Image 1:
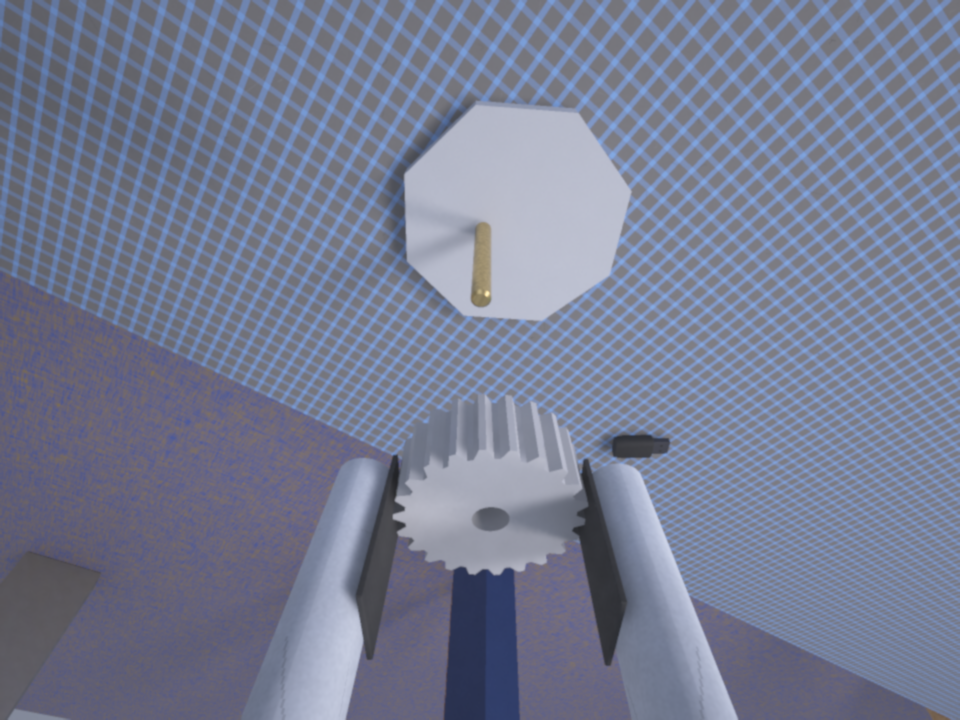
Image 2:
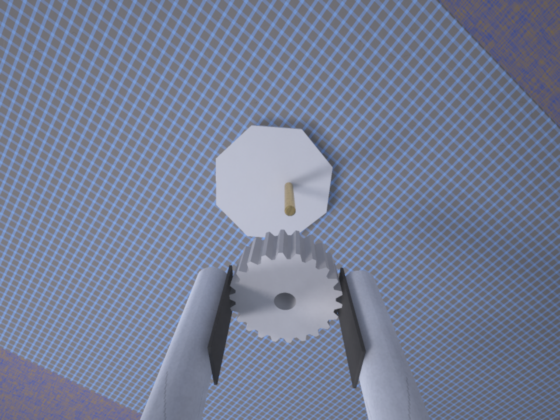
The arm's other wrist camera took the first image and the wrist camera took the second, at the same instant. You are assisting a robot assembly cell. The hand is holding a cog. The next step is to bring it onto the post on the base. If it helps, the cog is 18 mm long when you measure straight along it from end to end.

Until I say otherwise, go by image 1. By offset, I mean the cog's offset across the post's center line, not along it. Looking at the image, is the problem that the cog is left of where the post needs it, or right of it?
It's right of it.

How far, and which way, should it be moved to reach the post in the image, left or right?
3.3 mm left

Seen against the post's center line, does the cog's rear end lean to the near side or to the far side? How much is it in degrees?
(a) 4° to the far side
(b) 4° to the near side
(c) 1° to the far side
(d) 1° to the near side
b

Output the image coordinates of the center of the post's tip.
(480, 300)

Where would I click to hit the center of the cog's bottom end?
(488, 461)

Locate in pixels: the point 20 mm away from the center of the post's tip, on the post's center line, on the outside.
(479, 329)

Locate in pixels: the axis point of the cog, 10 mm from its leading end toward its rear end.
(489, 492)

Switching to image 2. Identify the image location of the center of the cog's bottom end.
(286, 273)

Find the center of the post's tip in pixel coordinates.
(290, 211)

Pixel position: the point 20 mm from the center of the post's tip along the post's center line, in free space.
(290, 222)

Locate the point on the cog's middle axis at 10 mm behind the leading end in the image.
(285, 288)

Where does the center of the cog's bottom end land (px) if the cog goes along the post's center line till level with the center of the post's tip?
(285, 211)

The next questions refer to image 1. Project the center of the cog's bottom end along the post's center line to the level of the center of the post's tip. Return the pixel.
(489, 300)

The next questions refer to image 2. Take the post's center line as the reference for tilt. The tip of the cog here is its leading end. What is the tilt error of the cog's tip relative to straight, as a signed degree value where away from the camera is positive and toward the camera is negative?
-4°

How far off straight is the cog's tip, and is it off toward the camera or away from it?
4°, toward the camera
